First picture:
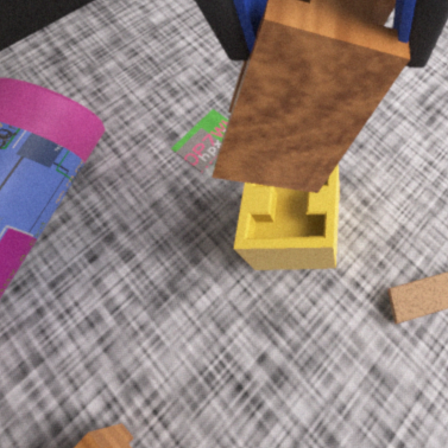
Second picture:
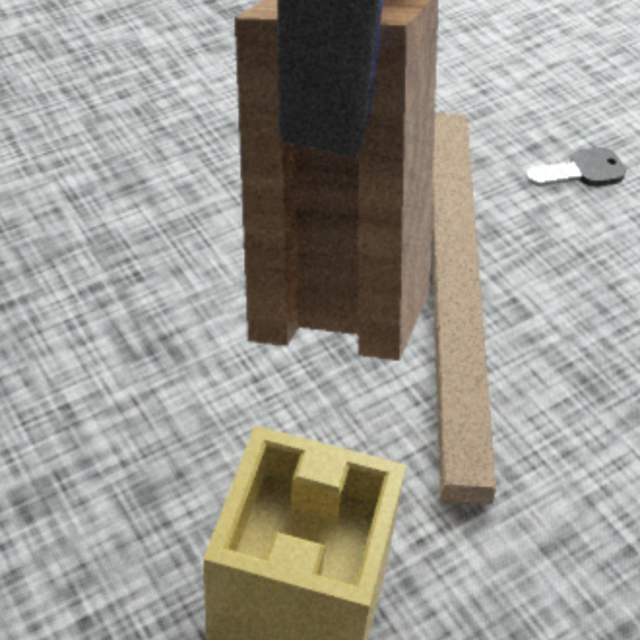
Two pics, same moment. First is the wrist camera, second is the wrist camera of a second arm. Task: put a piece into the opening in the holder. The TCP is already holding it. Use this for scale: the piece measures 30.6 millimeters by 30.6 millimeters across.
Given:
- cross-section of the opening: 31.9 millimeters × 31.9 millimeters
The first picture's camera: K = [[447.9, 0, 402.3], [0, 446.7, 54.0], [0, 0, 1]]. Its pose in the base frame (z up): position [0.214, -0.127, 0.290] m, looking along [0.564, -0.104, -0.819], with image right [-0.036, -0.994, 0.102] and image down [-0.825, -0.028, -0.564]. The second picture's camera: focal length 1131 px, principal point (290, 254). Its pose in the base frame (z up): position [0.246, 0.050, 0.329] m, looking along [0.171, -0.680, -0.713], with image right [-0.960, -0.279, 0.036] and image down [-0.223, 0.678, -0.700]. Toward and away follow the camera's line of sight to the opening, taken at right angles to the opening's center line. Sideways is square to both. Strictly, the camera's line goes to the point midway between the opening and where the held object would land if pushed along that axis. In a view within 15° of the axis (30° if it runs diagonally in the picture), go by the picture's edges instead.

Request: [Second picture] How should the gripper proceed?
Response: Tilt the piece's rear end 5.2 deg right and 21.3 deg to the near side, pivoting on its tip. Move the piece 3 mm left and 2 mm to the near side. Then guide it straight in.
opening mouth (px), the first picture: (289, 199)
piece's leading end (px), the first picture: (274, 140)
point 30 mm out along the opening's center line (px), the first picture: (281, 176)
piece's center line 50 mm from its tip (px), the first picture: (323, 34)
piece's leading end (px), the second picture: (342, 316)
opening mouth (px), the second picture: (308, 510)
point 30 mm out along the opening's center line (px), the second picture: (314, 439)
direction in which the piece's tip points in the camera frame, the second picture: [0.02, 0.91, 0.41]
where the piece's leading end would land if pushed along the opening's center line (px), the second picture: (322, 503)
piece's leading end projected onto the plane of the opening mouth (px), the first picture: (295, 205)
